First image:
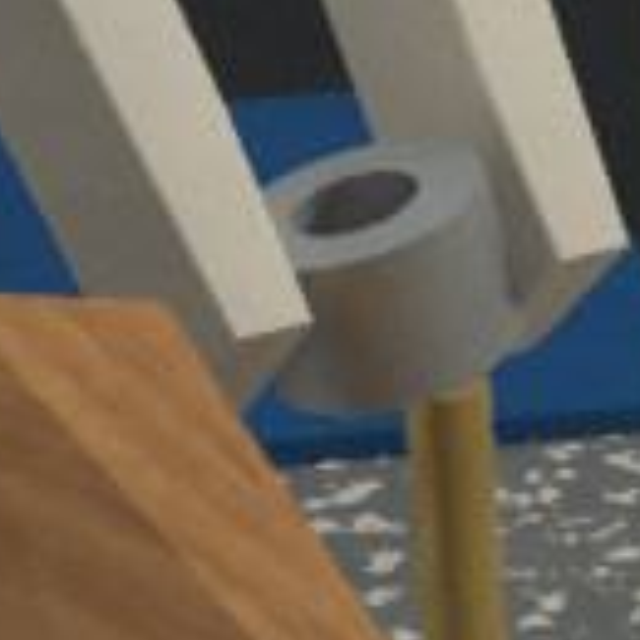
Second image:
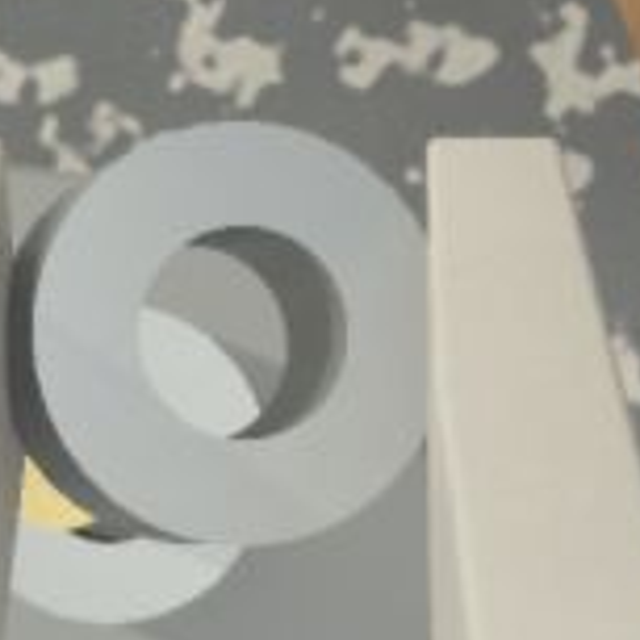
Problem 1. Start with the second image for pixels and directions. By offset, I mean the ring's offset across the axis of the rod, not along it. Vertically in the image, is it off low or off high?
High
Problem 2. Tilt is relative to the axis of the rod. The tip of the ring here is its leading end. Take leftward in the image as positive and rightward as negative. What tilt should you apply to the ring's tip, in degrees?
-14°
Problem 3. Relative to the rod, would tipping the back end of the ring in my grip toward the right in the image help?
No
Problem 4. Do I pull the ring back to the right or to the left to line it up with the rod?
left
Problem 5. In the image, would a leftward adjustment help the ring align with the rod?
Yes
